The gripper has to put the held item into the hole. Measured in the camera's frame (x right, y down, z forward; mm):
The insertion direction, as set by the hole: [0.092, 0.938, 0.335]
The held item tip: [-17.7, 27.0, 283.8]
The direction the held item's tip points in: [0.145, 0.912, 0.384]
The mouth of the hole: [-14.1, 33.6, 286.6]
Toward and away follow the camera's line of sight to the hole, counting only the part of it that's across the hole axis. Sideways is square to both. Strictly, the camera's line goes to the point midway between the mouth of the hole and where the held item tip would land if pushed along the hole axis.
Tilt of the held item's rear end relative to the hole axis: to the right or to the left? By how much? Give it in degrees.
Left, 3°
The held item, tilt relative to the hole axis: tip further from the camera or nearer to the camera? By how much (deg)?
Further, 3°
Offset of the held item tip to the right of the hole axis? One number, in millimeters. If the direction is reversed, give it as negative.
-3
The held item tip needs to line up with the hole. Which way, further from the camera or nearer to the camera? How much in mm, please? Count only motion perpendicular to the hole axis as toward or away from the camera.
0 mm
